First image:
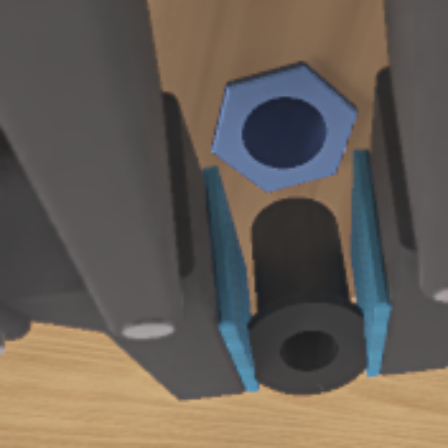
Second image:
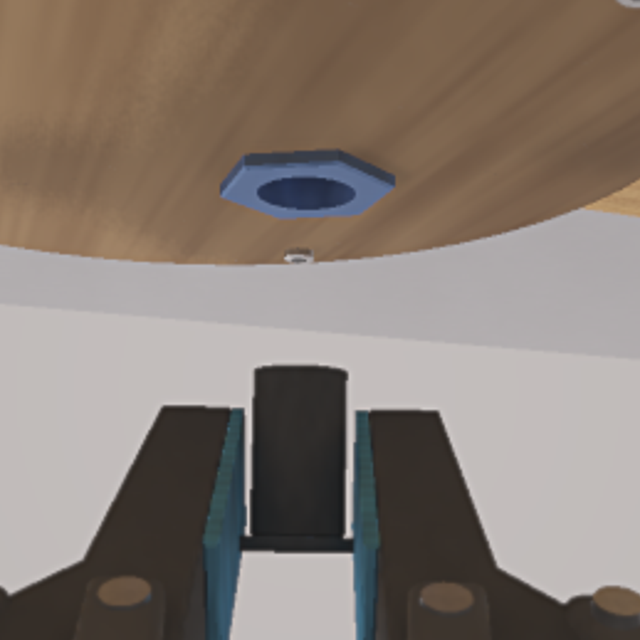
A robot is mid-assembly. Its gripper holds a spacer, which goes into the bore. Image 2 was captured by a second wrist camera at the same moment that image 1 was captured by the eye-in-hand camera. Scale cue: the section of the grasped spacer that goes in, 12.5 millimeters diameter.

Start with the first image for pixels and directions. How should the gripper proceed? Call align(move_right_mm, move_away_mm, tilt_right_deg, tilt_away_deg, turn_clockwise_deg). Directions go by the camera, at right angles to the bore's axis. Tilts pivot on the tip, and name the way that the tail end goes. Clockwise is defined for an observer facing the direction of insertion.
align(0.4, 0.0, 0, 0, 0)
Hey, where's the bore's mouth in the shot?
(284, 133)
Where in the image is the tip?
(294, 232)
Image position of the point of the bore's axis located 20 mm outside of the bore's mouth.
(295, 212)
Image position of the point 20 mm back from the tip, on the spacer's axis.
(306, 331)
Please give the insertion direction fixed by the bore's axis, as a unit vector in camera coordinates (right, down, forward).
[-0.12, -0.71, 0.70]
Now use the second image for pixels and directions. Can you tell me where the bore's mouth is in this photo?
(306, 194)
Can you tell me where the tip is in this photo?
(300, 371)
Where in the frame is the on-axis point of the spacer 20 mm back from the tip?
(297, 524)
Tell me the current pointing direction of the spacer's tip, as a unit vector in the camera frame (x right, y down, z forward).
[0.02, -0.99, 0.14]
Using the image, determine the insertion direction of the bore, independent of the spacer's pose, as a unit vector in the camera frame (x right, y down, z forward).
[0.01, -0.99, 0.14]
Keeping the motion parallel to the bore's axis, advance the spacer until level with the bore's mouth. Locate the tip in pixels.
(303, 194)
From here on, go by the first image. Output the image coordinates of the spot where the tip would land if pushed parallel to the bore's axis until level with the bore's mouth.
(281, 134)
